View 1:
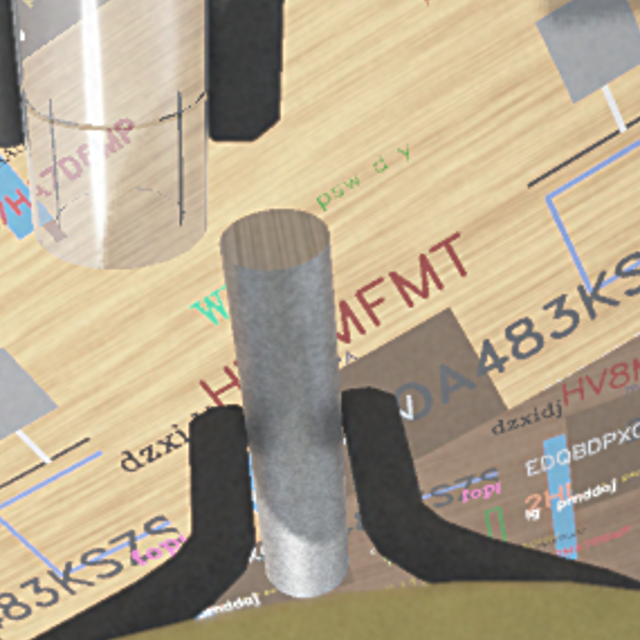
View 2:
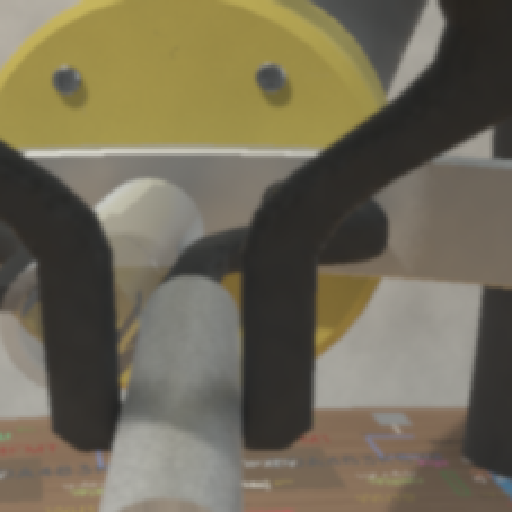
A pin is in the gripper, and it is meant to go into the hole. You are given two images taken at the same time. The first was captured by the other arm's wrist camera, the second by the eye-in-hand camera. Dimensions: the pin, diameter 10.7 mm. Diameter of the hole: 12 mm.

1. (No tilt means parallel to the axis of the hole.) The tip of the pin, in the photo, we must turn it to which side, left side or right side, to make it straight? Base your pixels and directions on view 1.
right
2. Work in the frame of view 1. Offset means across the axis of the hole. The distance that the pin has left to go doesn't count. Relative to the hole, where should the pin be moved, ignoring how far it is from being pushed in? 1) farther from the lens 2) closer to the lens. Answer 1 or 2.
1
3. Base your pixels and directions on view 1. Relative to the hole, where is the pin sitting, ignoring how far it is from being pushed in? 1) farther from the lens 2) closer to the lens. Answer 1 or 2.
2
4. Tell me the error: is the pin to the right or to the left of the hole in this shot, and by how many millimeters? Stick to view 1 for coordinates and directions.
To the right, 14.8 millimeters
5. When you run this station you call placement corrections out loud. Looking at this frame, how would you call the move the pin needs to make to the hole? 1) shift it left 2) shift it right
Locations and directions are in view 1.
1
